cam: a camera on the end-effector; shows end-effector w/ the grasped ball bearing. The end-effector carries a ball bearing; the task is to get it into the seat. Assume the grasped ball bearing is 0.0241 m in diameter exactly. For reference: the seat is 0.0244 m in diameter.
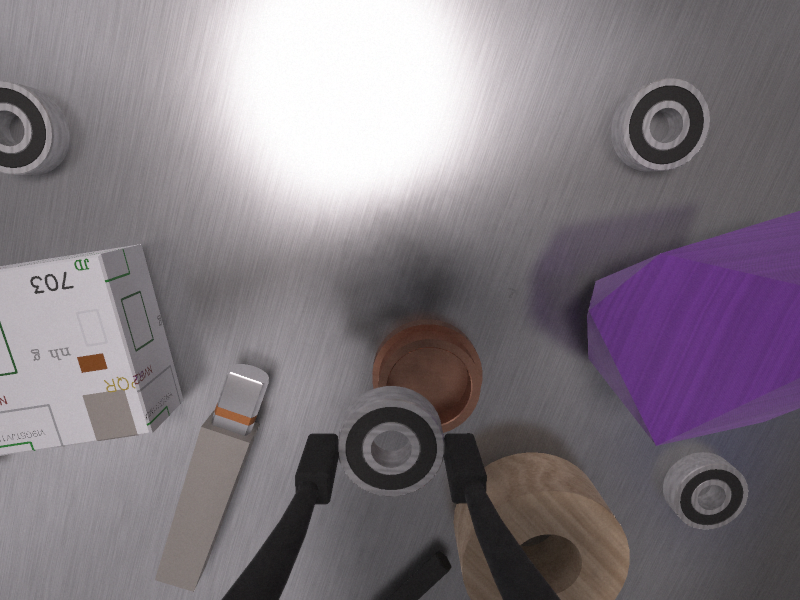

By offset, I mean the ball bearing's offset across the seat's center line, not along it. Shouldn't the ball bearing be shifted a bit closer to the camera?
No
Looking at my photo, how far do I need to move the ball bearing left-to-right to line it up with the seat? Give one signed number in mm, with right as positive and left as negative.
+11.0 mm
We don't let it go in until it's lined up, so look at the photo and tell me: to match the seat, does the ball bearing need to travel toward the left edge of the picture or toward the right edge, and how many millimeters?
Toward the right edge, 11.0 mm
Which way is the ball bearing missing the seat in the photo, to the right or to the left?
It's missing it to the left.
